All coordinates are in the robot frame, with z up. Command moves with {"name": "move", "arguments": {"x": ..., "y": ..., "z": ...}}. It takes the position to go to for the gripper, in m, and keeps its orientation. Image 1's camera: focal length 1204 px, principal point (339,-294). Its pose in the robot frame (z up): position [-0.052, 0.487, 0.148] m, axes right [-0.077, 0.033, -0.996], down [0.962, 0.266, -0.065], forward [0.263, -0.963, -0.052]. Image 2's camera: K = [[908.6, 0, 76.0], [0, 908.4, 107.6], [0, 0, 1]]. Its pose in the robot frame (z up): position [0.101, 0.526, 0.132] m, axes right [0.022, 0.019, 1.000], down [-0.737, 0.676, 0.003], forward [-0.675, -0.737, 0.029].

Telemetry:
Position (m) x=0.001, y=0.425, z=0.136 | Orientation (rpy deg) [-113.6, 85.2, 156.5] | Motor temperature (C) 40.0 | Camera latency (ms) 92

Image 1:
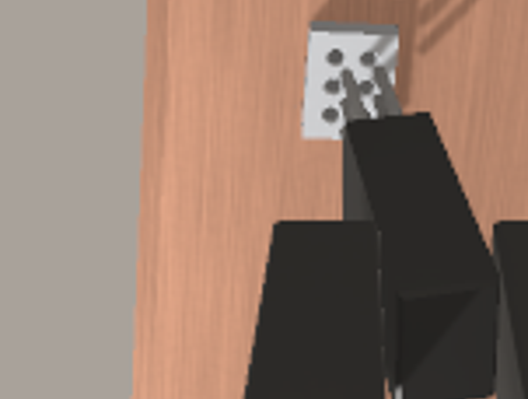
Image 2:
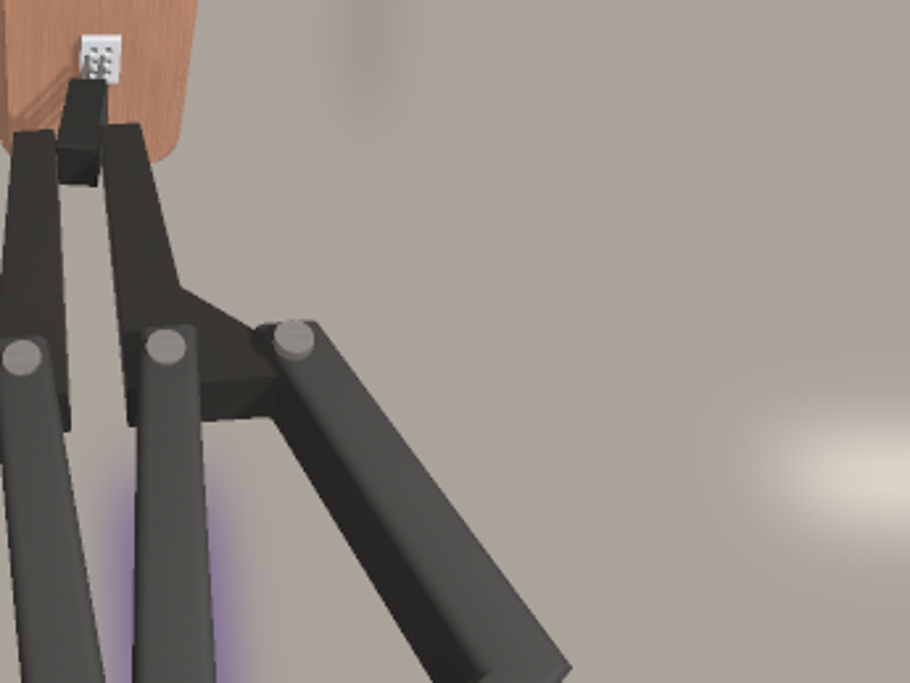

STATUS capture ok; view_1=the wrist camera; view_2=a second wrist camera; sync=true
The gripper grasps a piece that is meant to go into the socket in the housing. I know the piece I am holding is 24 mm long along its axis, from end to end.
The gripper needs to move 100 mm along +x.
{"name": "move", "arguments": {"x": 0.101, "y": 0.425, "z": 0.136}}
